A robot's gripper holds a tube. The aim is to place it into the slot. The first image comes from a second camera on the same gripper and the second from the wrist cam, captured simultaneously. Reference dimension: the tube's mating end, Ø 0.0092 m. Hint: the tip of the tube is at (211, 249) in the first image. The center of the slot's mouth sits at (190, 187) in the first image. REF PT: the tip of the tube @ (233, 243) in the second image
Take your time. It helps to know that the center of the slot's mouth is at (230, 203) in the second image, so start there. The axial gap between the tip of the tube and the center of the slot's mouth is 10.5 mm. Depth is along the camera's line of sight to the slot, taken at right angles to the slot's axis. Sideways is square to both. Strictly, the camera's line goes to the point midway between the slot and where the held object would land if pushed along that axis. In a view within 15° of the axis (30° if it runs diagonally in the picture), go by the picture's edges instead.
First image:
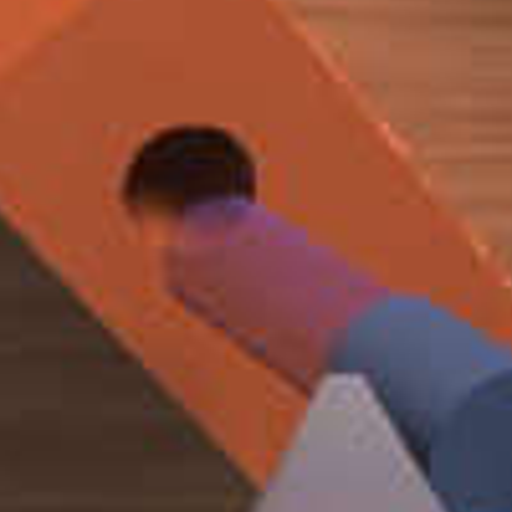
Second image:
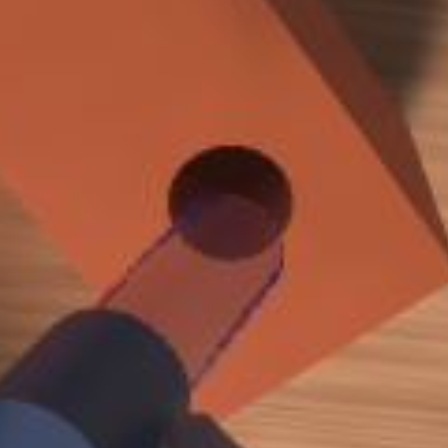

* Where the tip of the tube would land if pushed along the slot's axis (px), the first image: (189, 200)
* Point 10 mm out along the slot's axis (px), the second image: (231, 253)
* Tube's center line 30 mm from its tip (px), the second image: (76, 426)
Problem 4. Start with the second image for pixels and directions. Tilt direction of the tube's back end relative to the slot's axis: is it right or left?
Left
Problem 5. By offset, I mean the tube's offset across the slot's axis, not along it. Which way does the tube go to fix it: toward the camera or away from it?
Away from the camera, 1 mm.
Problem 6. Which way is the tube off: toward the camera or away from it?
Toward the camera, 1 mm.
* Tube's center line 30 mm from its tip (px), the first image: (437, 406)
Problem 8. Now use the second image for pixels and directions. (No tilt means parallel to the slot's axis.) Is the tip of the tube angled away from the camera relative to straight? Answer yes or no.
yes
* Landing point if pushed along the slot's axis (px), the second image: (232, 192)
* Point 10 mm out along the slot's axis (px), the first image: (211, 234)
